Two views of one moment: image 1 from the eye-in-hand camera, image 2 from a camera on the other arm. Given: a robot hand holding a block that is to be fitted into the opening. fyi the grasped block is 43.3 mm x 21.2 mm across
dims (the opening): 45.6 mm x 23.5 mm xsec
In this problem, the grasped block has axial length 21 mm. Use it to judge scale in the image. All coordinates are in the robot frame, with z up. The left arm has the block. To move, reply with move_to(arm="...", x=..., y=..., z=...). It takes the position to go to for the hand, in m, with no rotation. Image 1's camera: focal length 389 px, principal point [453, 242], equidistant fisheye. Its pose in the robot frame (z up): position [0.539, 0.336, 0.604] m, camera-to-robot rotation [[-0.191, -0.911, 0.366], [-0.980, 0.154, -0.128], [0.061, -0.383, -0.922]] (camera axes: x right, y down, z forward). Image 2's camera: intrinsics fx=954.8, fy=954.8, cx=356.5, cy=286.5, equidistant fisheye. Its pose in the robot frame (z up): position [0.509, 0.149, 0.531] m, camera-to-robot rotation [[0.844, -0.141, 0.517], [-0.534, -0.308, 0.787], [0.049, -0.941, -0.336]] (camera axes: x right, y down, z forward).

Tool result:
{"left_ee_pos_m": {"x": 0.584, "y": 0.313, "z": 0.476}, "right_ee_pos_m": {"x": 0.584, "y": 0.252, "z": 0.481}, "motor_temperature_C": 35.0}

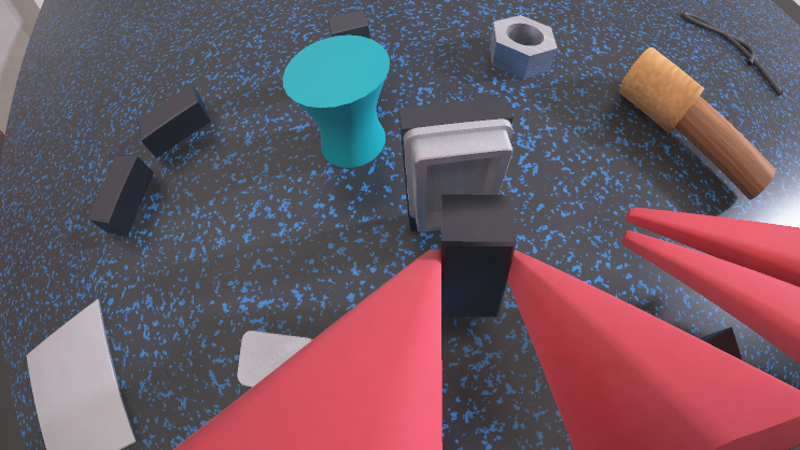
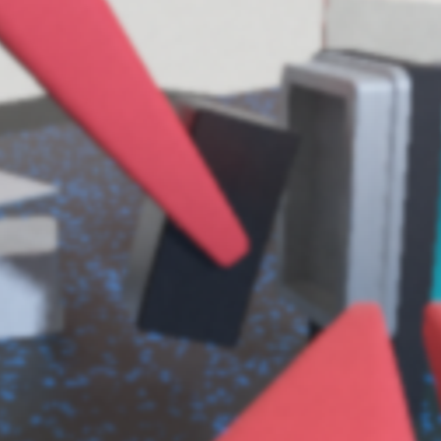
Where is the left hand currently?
{"x": 0.584, "y": 0.313, "z": 0.476}
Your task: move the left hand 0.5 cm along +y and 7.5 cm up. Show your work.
Now at {"x": 0.584, "y": 0.313, "z": 0.476}
Move by {"x": 0.000, "y": 0.005, "z": 0.075}
x: 0.584 + 0.000 = 0.584
y: 0.313 + 0.005 = 0.318
z: 0.476 + 0.075 = 0.551
So: move_to(arm="left", x=0.584, y=0.318, z=0.551)
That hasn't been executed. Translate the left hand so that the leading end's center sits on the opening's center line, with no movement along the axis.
move_to(arm="left", x=0.584, y=0.315, z=0.481)
